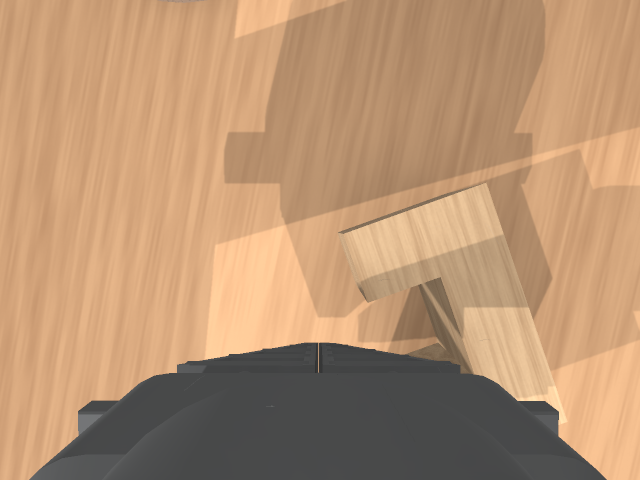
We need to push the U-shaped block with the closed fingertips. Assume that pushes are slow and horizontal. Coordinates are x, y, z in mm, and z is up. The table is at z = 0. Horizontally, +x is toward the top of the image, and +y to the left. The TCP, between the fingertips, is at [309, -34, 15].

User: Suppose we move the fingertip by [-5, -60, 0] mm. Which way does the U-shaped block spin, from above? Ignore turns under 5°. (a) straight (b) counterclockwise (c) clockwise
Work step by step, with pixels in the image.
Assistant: The push goes from [318, 357] to [480, 371].
In the image, it goes mostly right.
The center of mass is at [446, 311].
The push's line passes below the center of mass.
Pushing right, below the center of mass, turns it counterclockwise.
Answer: b

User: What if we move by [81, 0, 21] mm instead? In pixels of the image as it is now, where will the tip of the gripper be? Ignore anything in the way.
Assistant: [318, 119]
